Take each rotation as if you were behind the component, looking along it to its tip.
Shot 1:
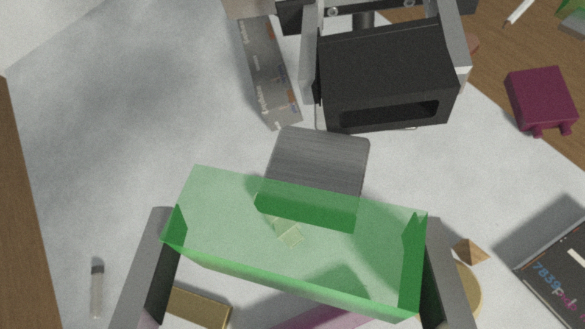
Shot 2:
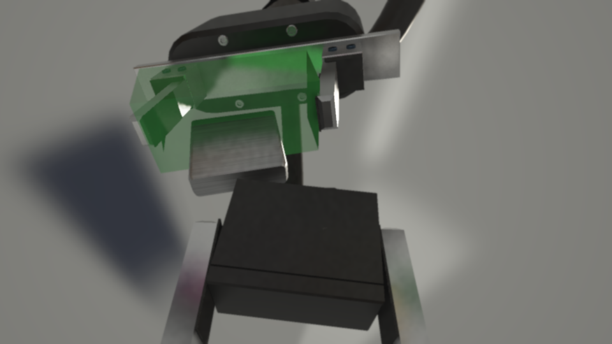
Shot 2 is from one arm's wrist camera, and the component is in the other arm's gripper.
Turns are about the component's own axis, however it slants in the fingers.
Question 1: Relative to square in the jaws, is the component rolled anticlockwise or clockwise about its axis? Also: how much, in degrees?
anticlockwise, 9°

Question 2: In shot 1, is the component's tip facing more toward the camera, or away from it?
away

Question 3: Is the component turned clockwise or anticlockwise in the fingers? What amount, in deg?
anticlockwise, 9°
